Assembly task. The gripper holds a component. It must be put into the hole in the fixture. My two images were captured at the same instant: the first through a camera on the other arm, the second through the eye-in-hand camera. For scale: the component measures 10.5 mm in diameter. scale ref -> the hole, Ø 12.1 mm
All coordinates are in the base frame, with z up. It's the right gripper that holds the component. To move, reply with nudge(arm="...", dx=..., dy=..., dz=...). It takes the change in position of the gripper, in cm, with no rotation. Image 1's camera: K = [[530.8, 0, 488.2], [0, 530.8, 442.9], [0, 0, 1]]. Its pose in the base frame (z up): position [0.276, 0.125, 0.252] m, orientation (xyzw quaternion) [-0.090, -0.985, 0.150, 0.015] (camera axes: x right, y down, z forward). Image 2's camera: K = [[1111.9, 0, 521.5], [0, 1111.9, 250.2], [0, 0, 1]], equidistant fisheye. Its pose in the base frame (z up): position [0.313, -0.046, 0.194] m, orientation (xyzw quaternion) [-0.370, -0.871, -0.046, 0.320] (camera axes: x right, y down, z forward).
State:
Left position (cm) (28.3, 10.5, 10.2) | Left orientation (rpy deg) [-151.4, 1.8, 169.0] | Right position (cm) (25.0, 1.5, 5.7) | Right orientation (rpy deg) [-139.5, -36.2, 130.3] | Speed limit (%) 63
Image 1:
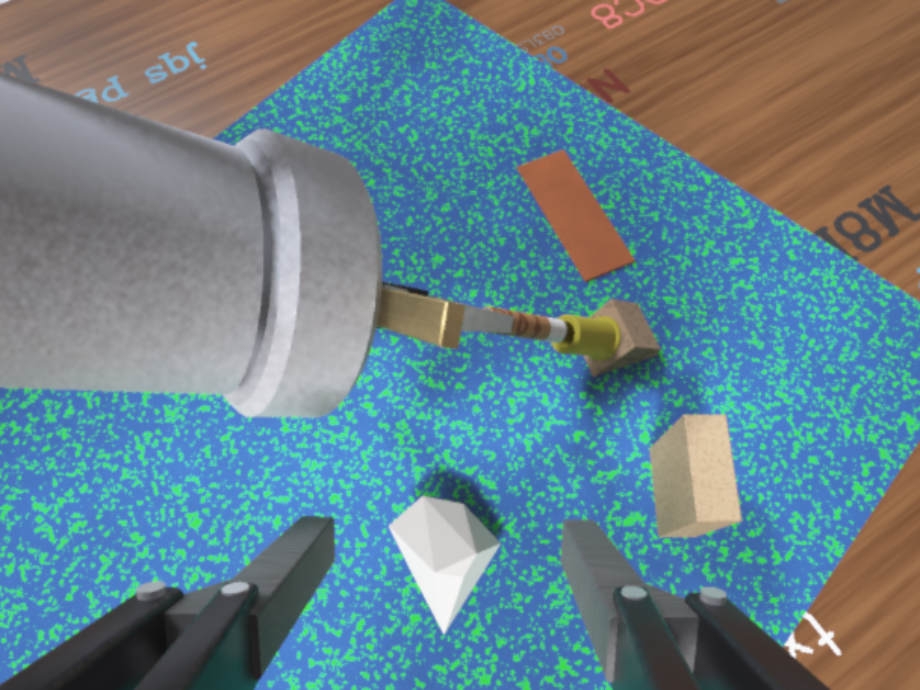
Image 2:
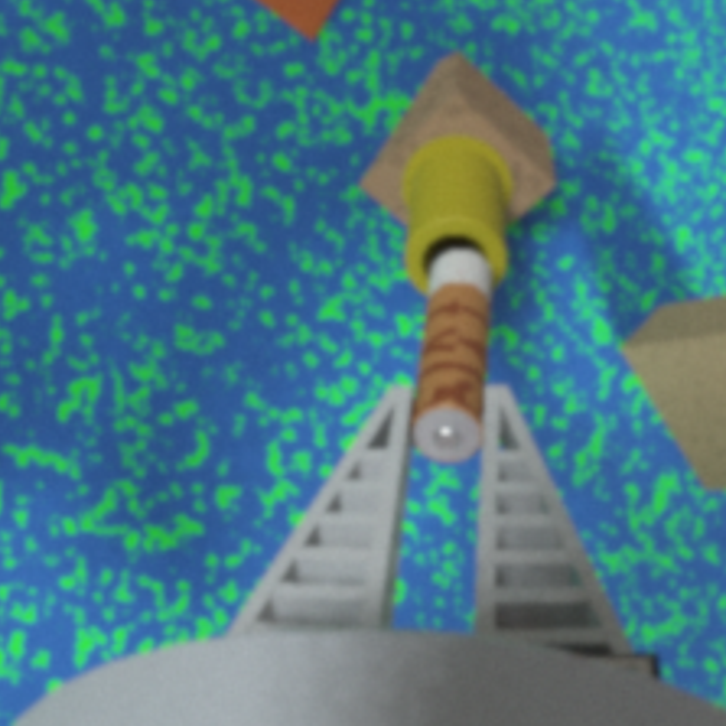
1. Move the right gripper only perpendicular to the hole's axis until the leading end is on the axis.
nudge(arm="right", dx=0.1, dy=0.0, dz=-0.1)
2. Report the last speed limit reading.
63%
